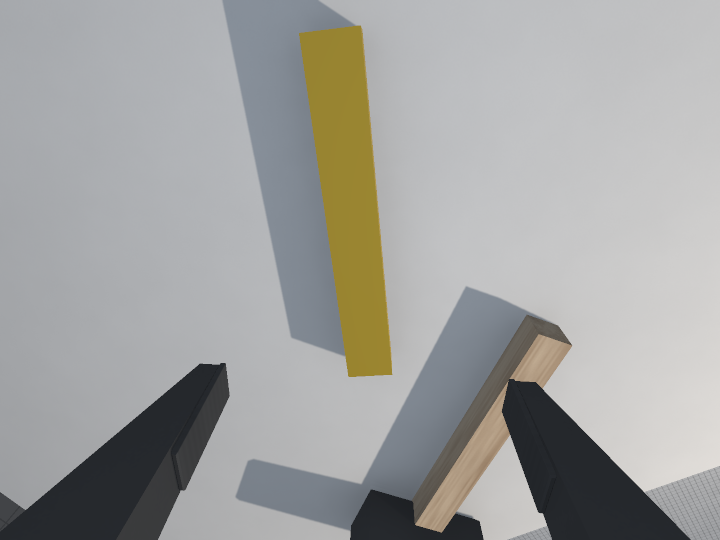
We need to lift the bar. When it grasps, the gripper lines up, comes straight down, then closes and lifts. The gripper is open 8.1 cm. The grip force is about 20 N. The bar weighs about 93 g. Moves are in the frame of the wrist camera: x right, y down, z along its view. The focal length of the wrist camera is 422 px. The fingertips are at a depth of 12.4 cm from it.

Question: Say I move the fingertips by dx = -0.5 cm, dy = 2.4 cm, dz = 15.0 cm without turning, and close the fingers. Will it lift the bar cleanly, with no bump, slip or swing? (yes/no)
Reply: yes
